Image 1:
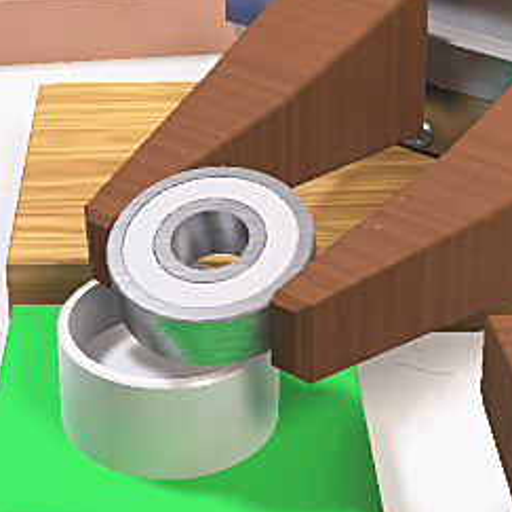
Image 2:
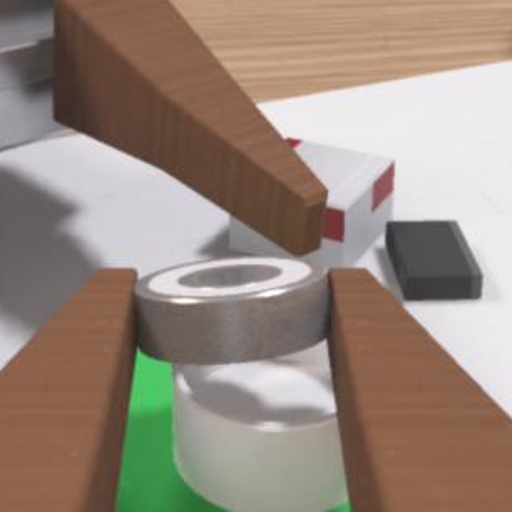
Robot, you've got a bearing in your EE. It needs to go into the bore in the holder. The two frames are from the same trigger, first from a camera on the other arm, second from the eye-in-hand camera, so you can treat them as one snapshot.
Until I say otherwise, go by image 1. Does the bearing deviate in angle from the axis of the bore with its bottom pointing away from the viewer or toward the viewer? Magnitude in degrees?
away, 17°
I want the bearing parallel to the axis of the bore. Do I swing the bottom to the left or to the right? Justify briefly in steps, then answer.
Bottom at (217, 283)
10 mm back along its center line: (207, 230)
If it were straight, that would be at (218, 215)
The difference has a component of 10.6 px to the left
At about 7.97 px/mm, that's 10.6 / 7.97 = 1.3 mm
Its upper end leans asin(1.3 / 10) = 7° that way, so its bottom points to the right
Answer: left
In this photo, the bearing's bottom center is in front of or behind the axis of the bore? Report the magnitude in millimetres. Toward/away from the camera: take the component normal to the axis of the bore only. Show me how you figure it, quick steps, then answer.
Image 1: bottom at (217, 283), bore at (169, 318)
Image 2: bottom at (235, 336), bore at (276, 363)
Let g be the gap along the axis, d the offset away from image 1's camera, and s the offset to the right in image 1
s ≈ 6.3 mm
In image 1 it looks 4.4 mm out along the axis: 0.83 g + 0.55 d - 0.01 s = 4.4
In image 2 it looks 3.5 mm out along the axis: 0.83 g - 0.41 d - 0.38 s = 3.5
Solving: g = 6.4 mm, d = -1.5 mm
Answer: in front, 1.5 mm
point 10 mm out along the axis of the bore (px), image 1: (168, 253)
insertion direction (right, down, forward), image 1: [-0.01, 0.90, 0.43]
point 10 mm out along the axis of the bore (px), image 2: (277, 301)
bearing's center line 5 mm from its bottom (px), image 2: (231, 299)
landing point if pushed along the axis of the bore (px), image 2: (235, 375)
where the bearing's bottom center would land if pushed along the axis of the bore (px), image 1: (217, 324)
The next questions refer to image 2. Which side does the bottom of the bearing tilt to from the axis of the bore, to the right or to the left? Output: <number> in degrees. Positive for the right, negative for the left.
+5
